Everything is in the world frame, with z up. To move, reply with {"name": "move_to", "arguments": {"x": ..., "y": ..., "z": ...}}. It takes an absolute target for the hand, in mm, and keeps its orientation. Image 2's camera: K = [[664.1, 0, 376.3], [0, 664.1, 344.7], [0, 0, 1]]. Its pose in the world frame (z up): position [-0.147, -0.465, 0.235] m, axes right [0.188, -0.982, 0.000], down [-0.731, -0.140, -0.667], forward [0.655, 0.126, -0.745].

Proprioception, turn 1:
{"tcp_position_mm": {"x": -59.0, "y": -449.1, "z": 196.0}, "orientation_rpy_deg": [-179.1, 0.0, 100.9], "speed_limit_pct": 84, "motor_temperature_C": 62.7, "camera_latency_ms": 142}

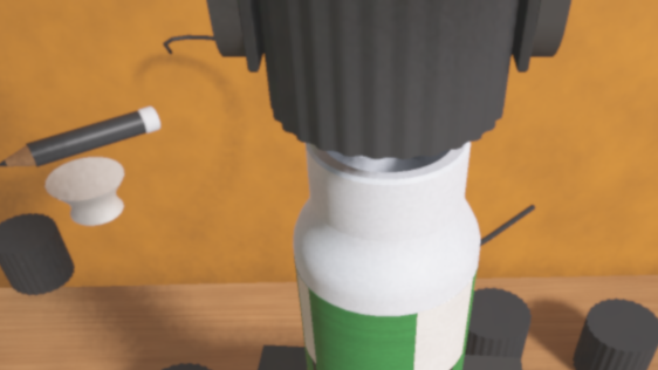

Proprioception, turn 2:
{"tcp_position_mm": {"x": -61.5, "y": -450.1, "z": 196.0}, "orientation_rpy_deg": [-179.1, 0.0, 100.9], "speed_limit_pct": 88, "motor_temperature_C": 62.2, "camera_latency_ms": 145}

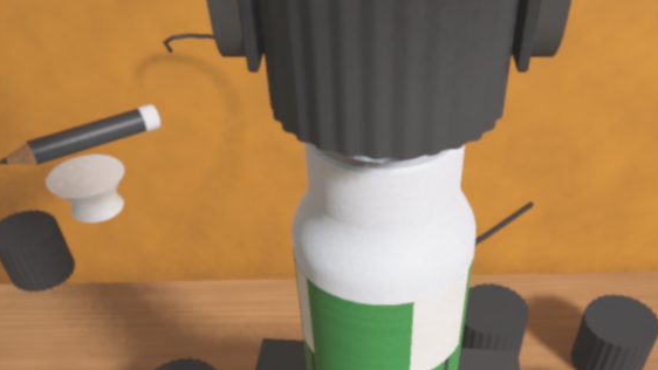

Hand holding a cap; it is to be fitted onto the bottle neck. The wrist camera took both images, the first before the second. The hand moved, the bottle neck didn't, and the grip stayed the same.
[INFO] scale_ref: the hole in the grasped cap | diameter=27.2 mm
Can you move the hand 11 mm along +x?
{"name": "move_to", "arguments": {"x": -50.5, "y": -450.1, "z": 196.0}}
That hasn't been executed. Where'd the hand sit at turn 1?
{"x": -59.0, "y": -449.1, "z": 196.0}
